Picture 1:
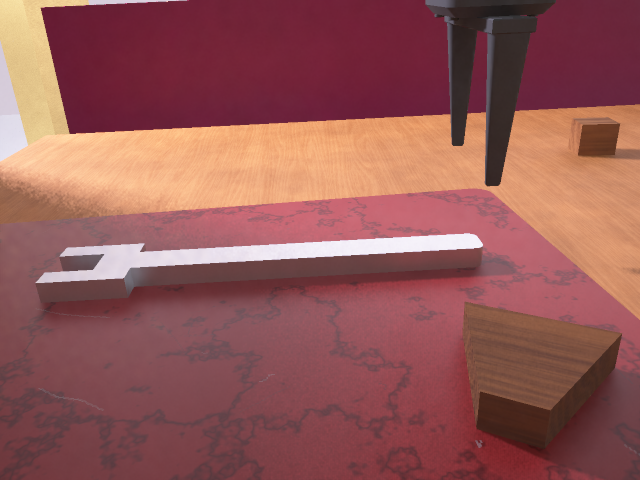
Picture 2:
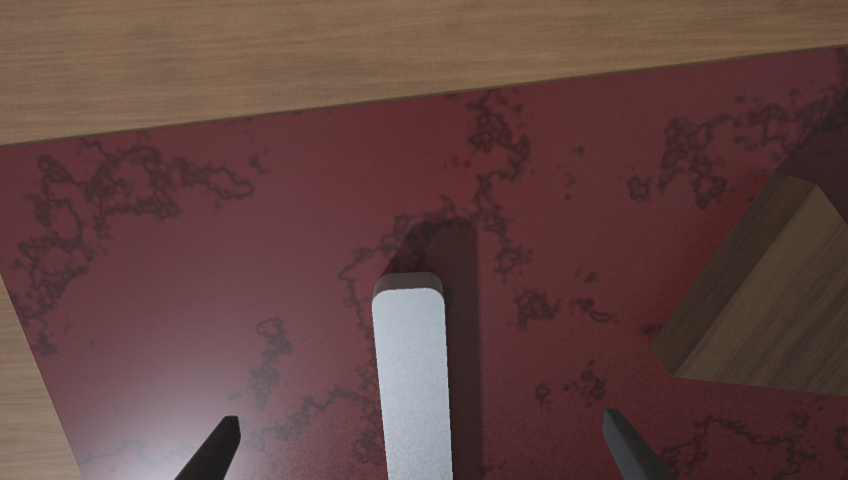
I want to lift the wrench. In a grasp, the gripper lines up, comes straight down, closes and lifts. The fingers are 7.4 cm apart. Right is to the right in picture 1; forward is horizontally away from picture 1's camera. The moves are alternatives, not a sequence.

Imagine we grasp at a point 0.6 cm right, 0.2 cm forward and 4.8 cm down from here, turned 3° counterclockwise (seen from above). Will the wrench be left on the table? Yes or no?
Yes

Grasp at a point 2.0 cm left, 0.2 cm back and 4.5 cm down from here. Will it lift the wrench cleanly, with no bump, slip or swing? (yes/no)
no

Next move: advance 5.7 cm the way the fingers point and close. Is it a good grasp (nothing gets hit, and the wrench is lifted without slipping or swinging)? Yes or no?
No

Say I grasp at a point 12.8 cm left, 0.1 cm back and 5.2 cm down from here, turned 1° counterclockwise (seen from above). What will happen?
It's held firmly, and lifts cleanly.

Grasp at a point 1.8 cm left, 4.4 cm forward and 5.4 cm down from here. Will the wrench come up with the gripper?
No.
